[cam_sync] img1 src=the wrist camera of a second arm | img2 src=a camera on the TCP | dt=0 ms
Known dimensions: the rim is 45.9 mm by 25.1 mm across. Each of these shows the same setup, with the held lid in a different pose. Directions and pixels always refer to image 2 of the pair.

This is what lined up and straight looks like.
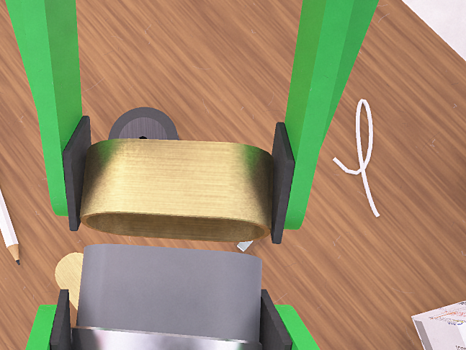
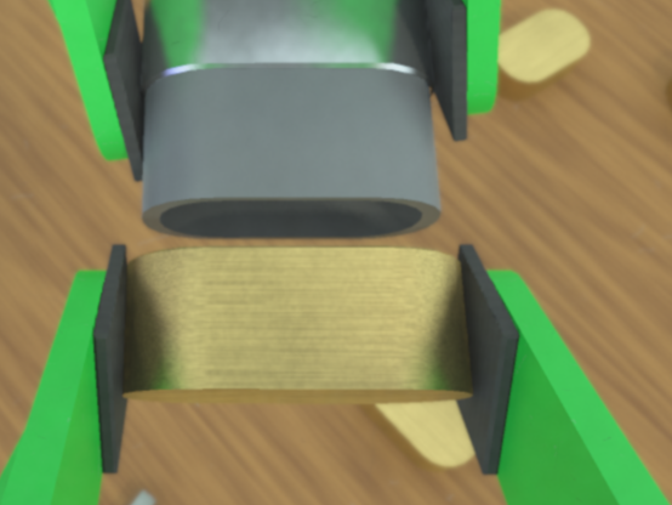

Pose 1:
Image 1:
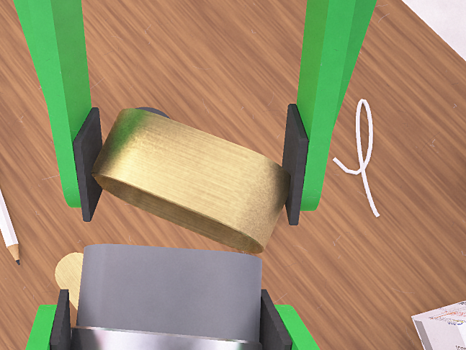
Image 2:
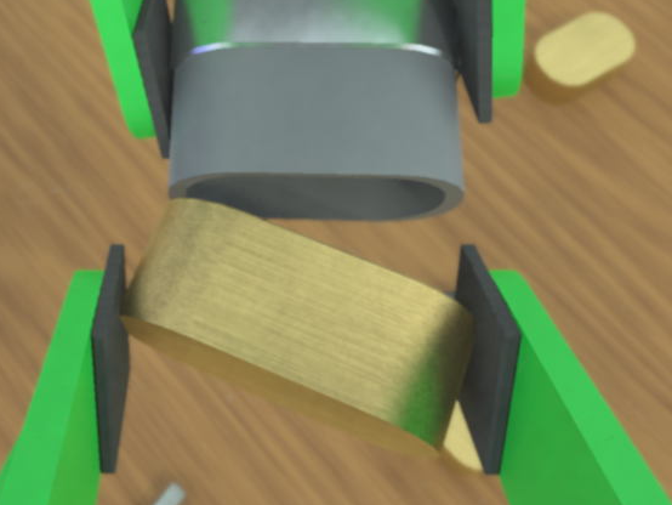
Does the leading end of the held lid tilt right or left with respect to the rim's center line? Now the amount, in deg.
20 degrees right

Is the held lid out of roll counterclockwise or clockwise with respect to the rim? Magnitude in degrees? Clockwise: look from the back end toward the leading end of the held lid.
2 degrees clockwise

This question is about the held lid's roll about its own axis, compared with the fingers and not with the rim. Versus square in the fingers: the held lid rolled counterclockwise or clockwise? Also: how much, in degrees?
0 degrees

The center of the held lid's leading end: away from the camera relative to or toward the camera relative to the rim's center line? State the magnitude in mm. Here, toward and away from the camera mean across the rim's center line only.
0 mm

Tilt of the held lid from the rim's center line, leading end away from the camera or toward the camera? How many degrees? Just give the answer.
4 degrees away
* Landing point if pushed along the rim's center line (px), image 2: (314, 198)

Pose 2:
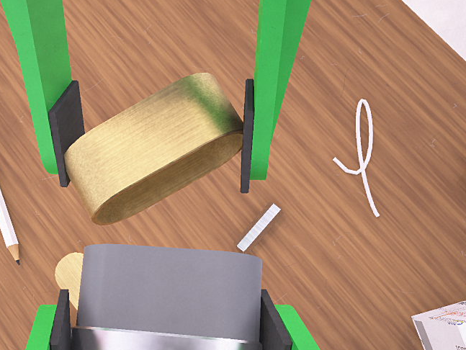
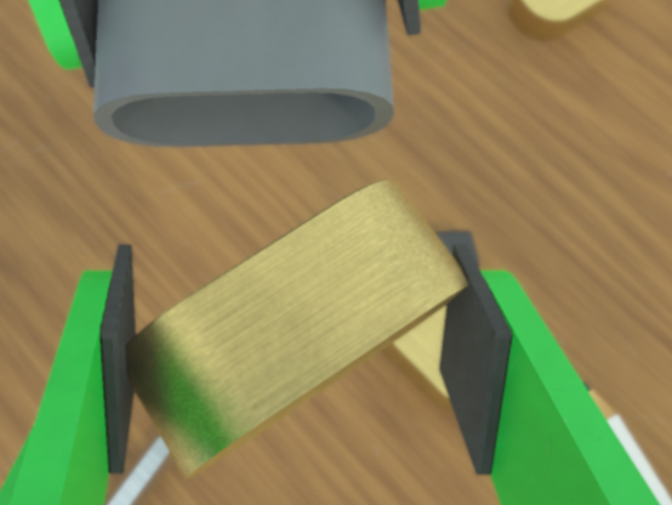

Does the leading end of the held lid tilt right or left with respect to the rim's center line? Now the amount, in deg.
32 degrees left

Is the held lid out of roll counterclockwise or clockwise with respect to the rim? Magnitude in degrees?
4 degrees clockwise

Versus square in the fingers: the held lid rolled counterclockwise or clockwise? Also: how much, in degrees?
1 degree counterclockwise

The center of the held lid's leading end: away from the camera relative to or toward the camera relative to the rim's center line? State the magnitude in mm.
6 mm away

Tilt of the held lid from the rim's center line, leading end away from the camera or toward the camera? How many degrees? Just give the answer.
2 degrees away
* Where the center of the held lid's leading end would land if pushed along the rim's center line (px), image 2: (256, 132)

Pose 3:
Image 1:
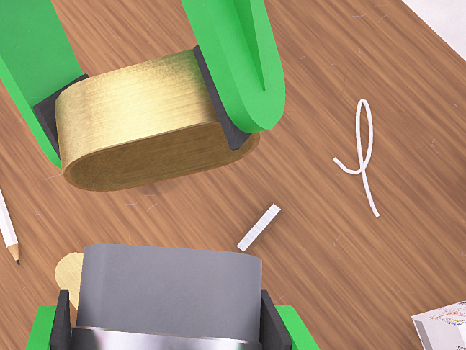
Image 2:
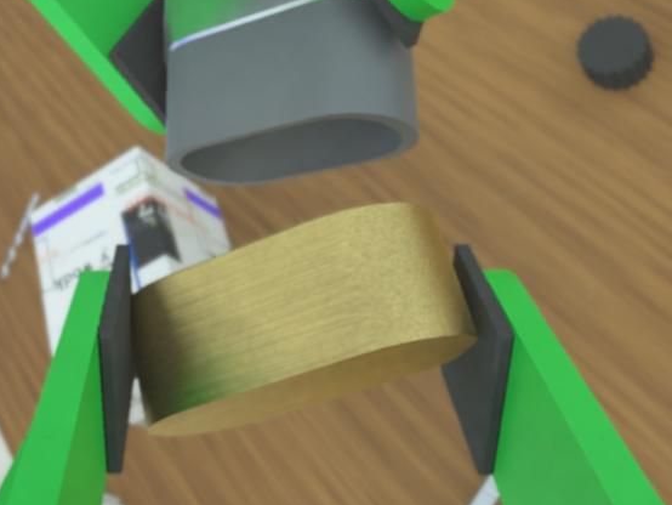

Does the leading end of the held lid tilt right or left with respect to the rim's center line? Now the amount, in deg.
13 degrees left

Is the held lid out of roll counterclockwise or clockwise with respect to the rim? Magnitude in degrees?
9 degrees clockwise

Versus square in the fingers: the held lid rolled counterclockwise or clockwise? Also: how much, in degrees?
27 degrees counterclockwise

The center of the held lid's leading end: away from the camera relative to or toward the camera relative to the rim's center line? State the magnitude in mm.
12 mm toward

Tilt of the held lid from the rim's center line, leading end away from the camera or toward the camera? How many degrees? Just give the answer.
5 degrees away
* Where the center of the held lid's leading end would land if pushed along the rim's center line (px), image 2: (273, 130)

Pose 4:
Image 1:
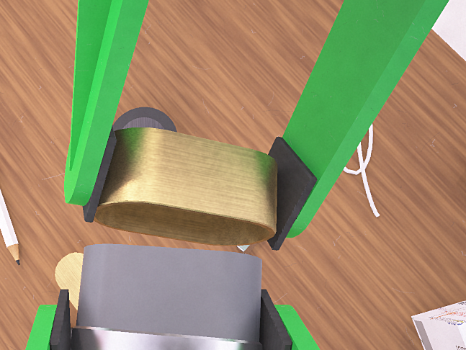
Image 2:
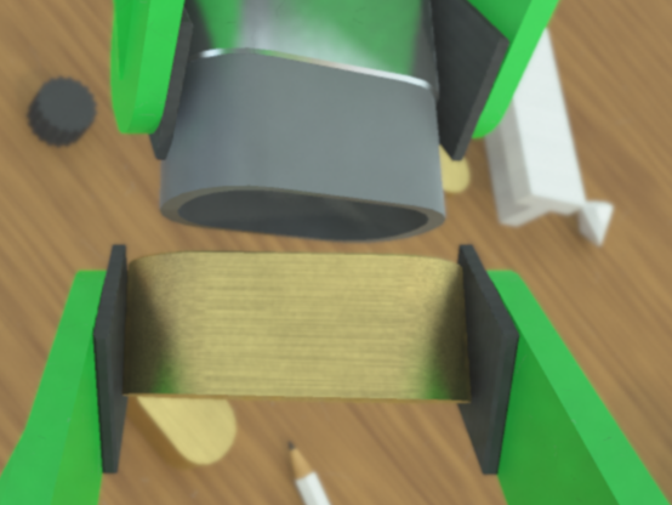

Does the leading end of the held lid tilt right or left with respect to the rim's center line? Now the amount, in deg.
1 degree right

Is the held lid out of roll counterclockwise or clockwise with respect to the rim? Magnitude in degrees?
23 degrees counterclockwise

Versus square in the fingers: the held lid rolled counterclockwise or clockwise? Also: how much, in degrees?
0 degrees

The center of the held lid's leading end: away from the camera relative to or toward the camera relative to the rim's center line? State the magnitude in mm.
1 mm toward

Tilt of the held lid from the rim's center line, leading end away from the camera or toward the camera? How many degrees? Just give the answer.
3 degrees toward
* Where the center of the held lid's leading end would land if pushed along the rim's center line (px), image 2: (290, 216)

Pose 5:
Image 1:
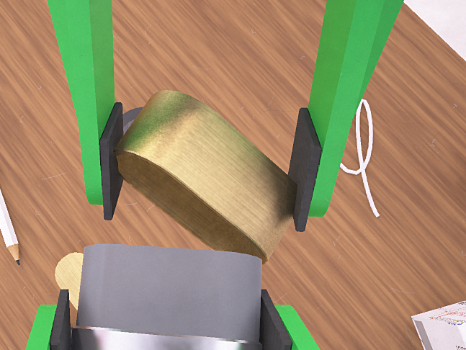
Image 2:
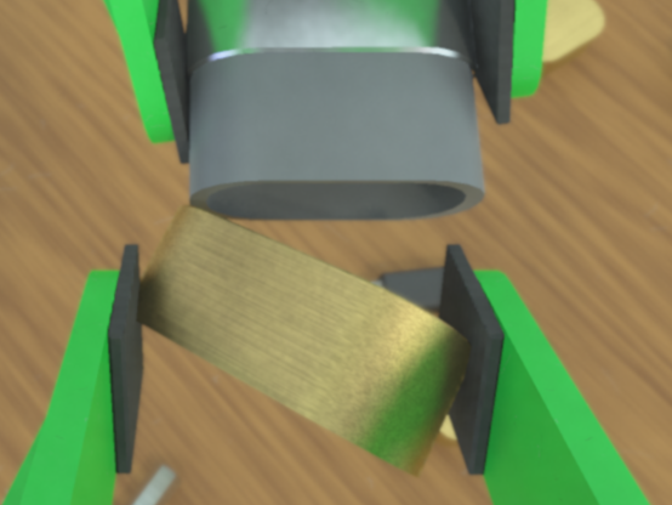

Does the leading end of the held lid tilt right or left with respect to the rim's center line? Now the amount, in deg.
29 degrees right

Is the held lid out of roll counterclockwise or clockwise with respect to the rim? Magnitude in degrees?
28 degrees counterclockwise

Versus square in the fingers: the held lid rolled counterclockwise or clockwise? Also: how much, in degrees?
30 degrees counterclockwise

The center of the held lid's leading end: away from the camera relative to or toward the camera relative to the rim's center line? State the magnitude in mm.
2 mm toward

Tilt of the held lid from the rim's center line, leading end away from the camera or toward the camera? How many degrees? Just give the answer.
2 degrees toward
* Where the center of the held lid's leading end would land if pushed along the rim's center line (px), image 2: (315, 198)
